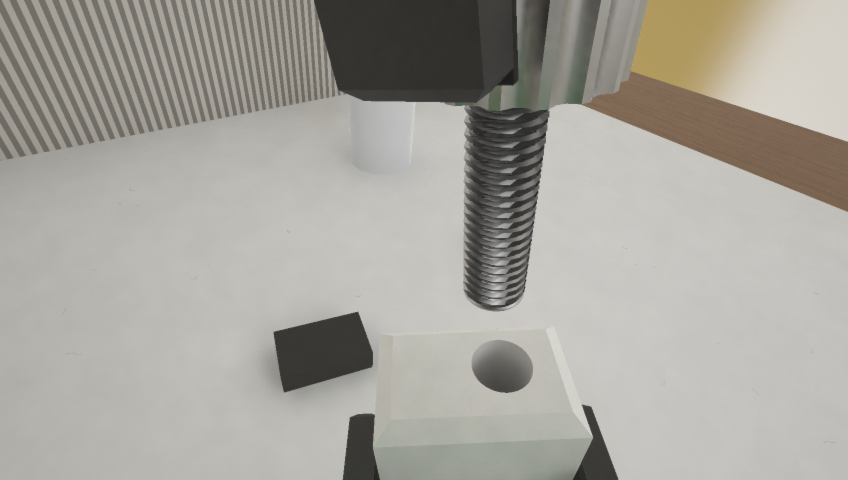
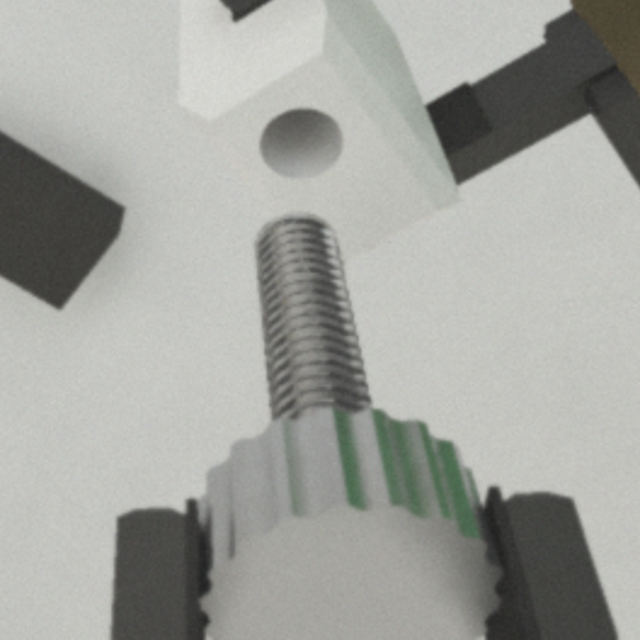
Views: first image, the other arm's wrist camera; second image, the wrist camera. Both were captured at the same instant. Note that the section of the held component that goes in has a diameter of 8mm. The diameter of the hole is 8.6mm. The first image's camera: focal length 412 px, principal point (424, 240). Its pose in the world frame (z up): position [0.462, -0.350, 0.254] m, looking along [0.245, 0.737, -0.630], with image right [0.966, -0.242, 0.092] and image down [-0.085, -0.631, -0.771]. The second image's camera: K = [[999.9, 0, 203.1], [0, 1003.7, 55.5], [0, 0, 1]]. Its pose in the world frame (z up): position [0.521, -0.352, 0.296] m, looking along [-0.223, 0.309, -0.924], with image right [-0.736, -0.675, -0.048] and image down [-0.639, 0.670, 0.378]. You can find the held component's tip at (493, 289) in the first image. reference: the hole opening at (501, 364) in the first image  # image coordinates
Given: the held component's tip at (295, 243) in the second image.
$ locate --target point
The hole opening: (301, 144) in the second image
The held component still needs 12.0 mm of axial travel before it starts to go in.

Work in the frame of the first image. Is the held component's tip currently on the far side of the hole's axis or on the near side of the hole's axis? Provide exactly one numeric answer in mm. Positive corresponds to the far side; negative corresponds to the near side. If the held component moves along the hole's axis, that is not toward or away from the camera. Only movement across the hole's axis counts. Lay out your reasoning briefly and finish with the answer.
The first image: tip at (493, 289), hole at (501, 364)
The second image: tip at (295, 243), hole at (301, 144)
Let g be the gap along the axis, d the offset away from the first image's camera, and s the offset to the right in the first image
s ≈ -2.5 mm
In the first image it looks 8.9 mm out along the axis: 0.58 g + 0.82 d + 0.03 s = 8.9
In the second image it looks -2.1 mm across the axis (right is positive): -0.99 d - 0.15 s = -2.1
Solving: g = 11.9 mm, d = 2.5 mm
Answer: 2.5
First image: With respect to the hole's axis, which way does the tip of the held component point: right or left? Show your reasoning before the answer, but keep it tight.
Tip at (493, 289)
20 mm back along its center line: (504, 146)
If it were straight, that would be at (509, 147)
The difference has a component of 5.7 px left
At about 10.31 px/mm, that's 5.7 / 10.31 = 0.6 mm
Its tail end leans asin(0.6 / 20) = 2° that way, so its tip points right
Answer: right
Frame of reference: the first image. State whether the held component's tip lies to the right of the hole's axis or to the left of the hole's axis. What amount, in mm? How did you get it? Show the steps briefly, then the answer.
Tip at (493, 289), hole at (501, 364)
Gap along the axis ≈ 12.0 mm
Pushed straight in, it lands at (486, 347)
Its miss has a component of 17.4 px left
Scale that way ≈ 7.1 px/mm
Offset = 17.4 / 7.1 = 2.5 mm
Answer: 2.5 mm left
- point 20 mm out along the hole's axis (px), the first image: (518, 258)
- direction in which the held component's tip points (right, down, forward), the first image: [0.05, 0.78, 0.62]
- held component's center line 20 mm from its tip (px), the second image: (322, 417)
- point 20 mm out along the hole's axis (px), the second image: (324, 274)
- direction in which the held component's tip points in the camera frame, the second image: [-0.02, -0.49, 0.87]
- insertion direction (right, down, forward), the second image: [-0.01, -0.47, 0.88]
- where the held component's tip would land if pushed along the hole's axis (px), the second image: (285, 170)
